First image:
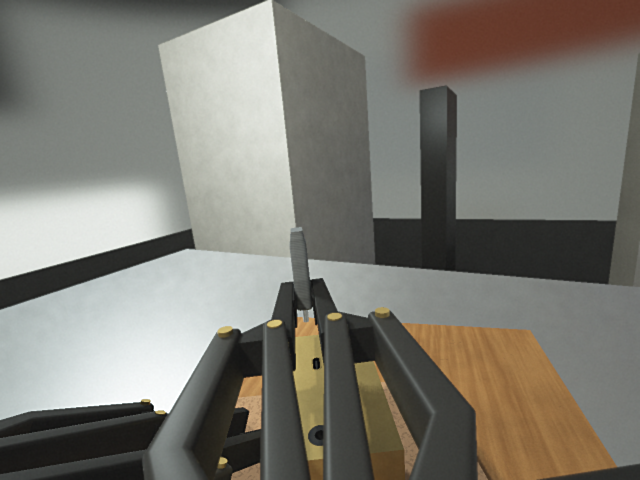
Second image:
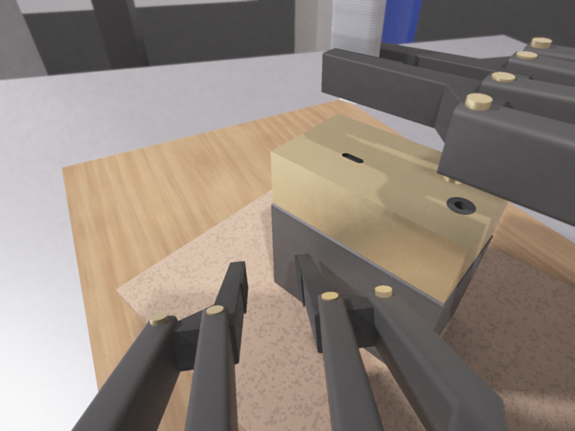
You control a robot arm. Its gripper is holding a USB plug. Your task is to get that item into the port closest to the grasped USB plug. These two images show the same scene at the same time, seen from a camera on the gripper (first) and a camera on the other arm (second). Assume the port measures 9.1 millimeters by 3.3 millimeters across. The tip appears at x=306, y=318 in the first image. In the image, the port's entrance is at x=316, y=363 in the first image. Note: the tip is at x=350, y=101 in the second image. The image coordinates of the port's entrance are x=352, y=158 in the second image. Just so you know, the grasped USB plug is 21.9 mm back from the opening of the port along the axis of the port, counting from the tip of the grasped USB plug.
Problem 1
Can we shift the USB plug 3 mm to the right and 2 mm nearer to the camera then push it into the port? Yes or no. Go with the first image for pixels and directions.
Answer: Yes. It's already straight, so go ahead.
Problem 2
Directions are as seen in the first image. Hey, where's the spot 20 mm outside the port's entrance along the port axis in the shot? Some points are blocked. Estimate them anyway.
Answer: x=312, y=324
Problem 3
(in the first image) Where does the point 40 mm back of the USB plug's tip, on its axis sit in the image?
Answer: x=296, y=231
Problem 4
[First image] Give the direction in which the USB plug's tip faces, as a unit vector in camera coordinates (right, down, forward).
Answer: [0.09, 0.97, 0.21]
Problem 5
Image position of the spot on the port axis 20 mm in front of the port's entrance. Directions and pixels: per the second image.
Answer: x=359, y=106
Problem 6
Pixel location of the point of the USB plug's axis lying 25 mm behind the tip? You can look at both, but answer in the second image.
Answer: x=357, y=16
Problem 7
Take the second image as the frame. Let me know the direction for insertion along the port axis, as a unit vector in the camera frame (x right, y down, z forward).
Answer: [0.00, 0.76, 0.65]
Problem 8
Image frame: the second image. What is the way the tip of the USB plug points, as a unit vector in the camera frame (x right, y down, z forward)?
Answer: [0.02, 0.77, 0.64]
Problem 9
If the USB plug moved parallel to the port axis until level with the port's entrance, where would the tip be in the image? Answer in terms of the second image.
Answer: x=343, y=158
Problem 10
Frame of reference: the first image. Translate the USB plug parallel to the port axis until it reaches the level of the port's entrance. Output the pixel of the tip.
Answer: x=310, y=361
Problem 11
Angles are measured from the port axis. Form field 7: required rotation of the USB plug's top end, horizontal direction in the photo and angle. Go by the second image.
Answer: Right, 2°
